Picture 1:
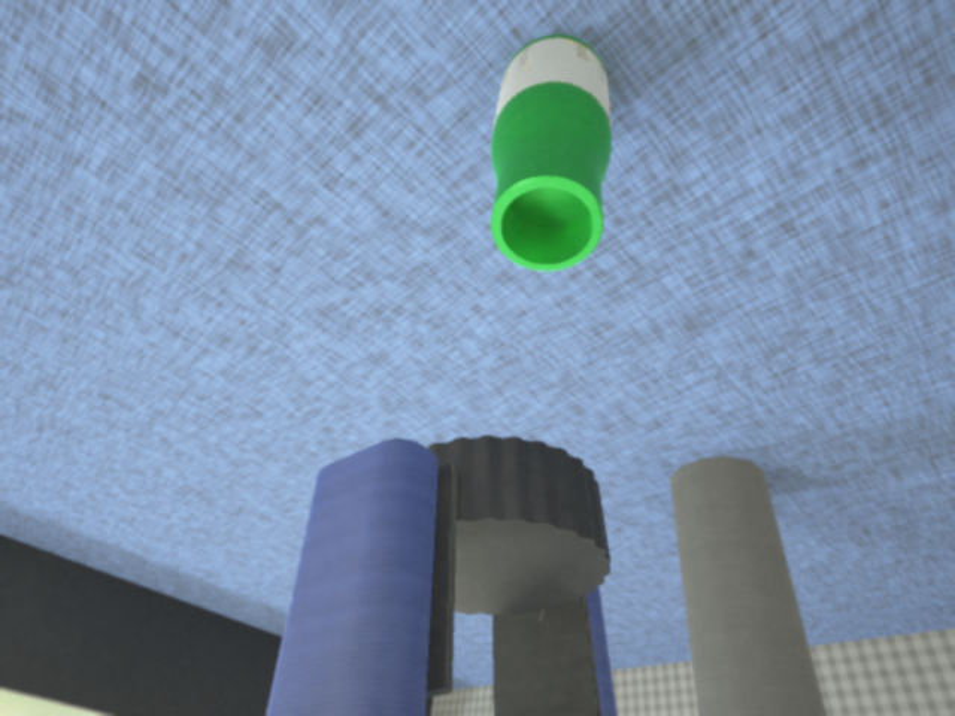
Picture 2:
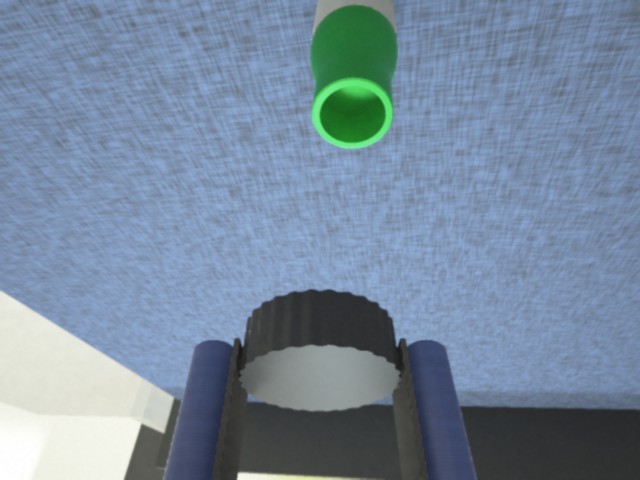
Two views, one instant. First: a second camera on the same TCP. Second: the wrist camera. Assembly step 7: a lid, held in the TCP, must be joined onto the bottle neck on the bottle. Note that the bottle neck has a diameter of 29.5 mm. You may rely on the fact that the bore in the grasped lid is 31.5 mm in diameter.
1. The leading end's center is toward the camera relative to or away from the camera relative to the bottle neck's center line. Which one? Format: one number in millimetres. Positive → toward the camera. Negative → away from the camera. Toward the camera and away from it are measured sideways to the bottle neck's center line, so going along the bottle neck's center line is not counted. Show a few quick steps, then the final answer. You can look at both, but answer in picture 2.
Picture 2: leading end at [319, 331], bottle neck at [352, 116]
Picture 1: leading end at [489, 497], bottle neck at [546, 228]
Let g be the gap along the axis, d the offset away from picture 2's camera, and s the offset to the right in picture 2
s ≈ -6.6 mm
In picture 2 it looks 49.9 mm out along the axis: 0.58 g + 0.81 d + 0.03 s = 49.9
In picture 1 it looks -6.9 mm across the axis (right is positive): -0.84 d + 0.54 s = -6.9
Solving: g = 80.8 mm, d = 4.0 mm
Answer: -4.0
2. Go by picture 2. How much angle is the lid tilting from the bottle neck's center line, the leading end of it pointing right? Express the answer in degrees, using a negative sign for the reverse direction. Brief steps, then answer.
Leading end at [319, 331]
10 mm back along its center line: [319, 370]
If it were straight, that would be at [317, 372]
The difference has a component of 2.8 px right
At about 4.39 px/mm, that's 2.8 / 4.39 = 0.6 mm
Its back end leans asin(0.6 / 10) = 3° that way, so its leading end points left
Answer: -3
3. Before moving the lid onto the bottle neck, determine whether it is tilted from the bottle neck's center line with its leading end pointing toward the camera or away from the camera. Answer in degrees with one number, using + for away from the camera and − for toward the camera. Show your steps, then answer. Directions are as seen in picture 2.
If it were straight, the lid would be seen about 66° from end-on
It's seen about 61° from end-on
Its back end leans 66 - 61 = 5° toward the camera, so its leading end points away from the camera
Answer: 5
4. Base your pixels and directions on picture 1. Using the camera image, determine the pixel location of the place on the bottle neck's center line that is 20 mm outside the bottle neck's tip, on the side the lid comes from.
[543, 277]
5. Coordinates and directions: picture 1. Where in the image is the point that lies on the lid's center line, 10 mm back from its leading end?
[490, 556]
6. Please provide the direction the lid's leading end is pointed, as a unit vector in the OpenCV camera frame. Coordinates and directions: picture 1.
[0.00, -0.74, 0.67]
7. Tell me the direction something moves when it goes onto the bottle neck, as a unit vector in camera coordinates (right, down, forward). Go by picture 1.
[0.11, -0.74, 0.67]
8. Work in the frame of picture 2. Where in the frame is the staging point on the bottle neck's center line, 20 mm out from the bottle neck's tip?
[351, 153]
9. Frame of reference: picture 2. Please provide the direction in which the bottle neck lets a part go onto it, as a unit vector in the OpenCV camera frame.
[0.06, -0.80, 0.60]
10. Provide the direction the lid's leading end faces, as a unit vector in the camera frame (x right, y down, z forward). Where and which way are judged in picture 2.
[0.00, -0.74, 0.67]
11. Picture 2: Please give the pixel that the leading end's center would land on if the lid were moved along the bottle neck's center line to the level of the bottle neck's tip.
[333, 125]
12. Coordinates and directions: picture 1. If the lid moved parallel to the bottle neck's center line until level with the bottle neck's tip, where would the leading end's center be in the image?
[520, 216]
